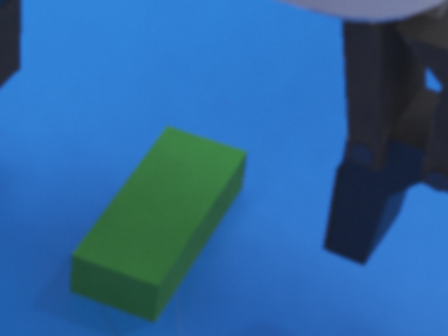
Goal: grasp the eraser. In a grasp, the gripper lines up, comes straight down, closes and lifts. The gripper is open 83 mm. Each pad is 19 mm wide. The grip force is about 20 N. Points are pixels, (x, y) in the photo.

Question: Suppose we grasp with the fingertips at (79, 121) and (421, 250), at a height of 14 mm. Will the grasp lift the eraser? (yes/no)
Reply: no
